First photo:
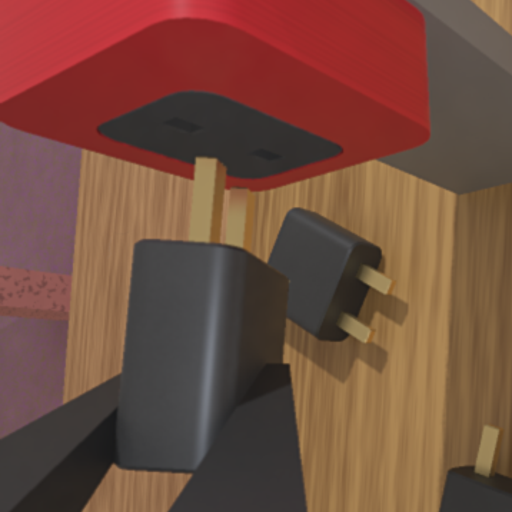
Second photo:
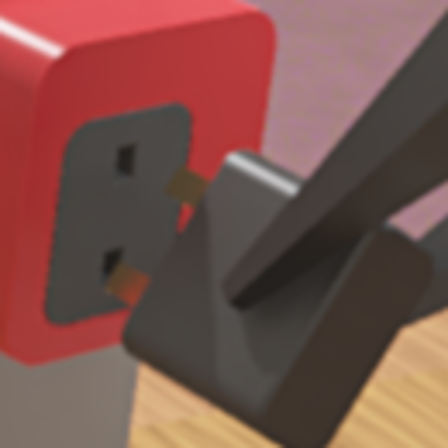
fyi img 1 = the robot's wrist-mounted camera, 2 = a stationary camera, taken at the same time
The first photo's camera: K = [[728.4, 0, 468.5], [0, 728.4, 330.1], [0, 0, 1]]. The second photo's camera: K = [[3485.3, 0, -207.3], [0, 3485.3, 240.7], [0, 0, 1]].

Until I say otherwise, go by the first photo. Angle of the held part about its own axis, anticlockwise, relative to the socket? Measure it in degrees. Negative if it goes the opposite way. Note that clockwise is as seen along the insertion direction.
-33
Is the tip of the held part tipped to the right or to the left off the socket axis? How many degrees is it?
5° right
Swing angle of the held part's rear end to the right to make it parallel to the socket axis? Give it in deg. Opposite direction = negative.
5
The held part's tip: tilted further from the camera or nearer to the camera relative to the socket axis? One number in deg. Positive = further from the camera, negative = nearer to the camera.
-4
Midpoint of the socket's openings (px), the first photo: [227, 142]
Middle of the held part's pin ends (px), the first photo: [228, 176]
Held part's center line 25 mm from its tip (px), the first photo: [218, 291]
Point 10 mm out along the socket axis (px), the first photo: [227, 186]
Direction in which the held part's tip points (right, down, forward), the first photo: [0.06, -1.00, 0.08]
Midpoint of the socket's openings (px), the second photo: [119, 215]
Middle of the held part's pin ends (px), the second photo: [146, 229]
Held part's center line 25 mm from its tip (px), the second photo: [226, 274]
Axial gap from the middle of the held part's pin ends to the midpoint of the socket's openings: 8 mm
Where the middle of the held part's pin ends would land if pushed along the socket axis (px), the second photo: [119, 215]
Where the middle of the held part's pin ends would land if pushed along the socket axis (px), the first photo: [228, 142]
